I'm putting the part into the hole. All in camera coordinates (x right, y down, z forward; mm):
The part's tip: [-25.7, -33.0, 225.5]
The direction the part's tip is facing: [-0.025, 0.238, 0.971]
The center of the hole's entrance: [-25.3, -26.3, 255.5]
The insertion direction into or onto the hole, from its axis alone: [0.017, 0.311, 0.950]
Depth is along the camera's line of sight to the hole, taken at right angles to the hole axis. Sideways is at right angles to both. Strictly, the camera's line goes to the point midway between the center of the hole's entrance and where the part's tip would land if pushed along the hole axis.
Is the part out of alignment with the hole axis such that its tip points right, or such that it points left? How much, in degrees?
left, 1°
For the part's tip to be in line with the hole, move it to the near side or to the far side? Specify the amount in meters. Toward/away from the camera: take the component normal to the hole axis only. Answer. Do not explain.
far side, 0.0029 m
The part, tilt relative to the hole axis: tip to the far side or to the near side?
far side
